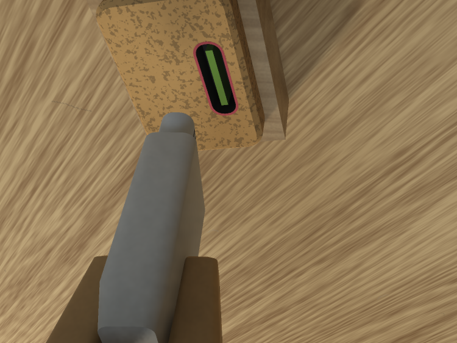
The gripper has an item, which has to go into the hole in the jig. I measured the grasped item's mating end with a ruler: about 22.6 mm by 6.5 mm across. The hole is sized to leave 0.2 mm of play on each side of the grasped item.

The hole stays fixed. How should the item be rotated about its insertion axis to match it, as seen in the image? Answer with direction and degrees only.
counterclockwise 11 degrees
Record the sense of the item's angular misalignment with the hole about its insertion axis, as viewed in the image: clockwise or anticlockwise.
clockwise
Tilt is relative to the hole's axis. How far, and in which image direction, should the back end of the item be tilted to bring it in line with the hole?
4° to the left
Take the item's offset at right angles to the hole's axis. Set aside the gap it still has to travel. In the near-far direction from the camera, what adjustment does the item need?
Move it farther from the camera.
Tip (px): (182, 152)
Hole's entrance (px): (216, 80)
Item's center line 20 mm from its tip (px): (165, 228)
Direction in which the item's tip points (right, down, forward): [0.01, -0.63, 0.77]
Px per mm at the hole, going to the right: 3.7
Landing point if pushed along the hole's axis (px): (210, 68)
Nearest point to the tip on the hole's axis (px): (190, 165)
